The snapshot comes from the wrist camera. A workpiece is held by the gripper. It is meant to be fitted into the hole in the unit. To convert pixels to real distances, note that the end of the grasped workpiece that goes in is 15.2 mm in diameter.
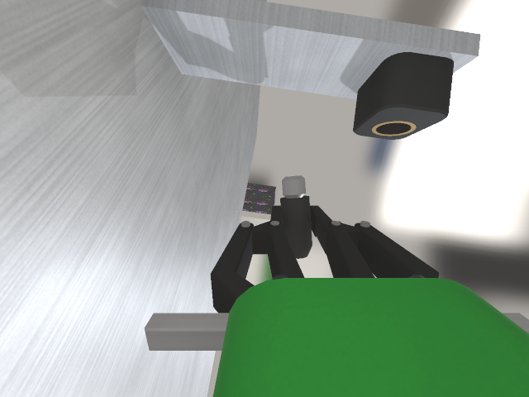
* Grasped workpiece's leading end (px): [293, 176]
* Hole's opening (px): [392, 129]
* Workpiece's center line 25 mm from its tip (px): [295, 213]
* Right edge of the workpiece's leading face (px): [301, 175]
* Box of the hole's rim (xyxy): [375, 122, 411, 134]
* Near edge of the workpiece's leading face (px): [291, 176]
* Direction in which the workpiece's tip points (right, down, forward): [-0.09, -0.99, -0.09]
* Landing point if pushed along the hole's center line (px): [298, 136]

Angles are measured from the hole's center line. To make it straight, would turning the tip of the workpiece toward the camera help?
No

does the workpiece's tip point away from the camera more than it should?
no

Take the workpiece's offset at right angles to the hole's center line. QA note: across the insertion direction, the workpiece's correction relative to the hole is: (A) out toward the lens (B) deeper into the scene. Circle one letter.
A

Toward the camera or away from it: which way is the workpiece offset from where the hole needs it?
Away

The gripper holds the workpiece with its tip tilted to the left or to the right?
The tip is tilted to the left.
